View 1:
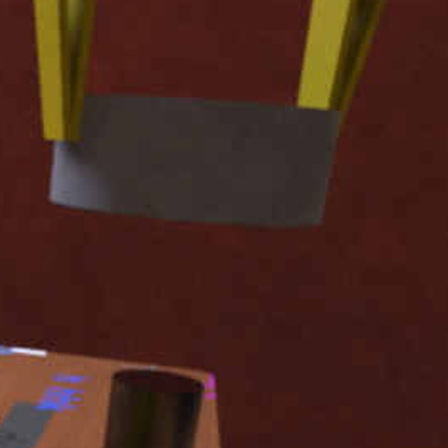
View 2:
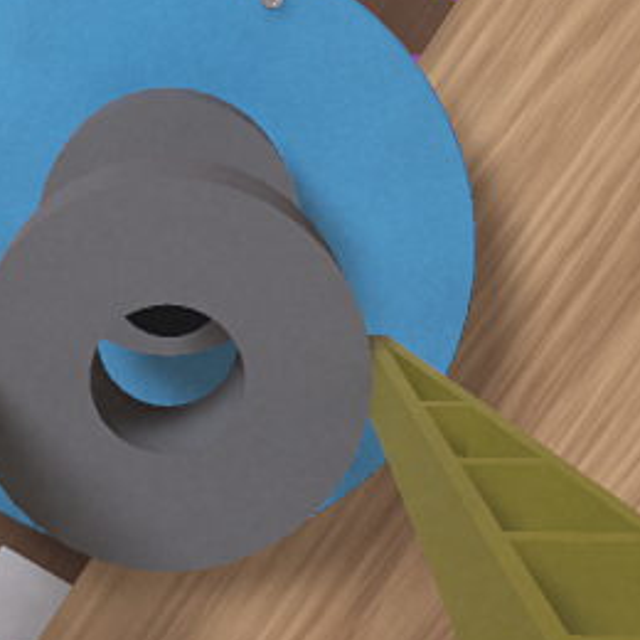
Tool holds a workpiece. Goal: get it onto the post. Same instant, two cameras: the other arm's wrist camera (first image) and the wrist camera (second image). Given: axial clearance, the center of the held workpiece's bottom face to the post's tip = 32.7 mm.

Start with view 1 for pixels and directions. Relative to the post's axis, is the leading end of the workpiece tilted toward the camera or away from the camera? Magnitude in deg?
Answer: 0 deg
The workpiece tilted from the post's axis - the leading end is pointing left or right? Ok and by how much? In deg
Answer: 0 deg
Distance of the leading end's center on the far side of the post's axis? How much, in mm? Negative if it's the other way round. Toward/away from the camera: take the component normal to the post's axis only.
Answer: -0.1
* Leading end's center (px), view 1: (181, 210)
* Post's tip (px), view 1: (157, 380)
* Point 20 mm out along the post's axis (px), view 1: (172, 278)
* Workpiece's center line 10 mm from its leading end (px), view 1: (189, 154)
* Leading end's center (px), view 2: (168, 338)
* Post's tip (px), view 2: (168, 281)
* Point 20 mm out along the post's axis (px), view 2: (168, 314)
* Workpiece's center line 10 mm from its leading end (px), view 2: (167, 359)
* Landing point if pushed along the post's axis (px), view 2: (168, 281)
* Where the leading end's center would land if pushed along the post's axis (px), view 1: (157, 380)
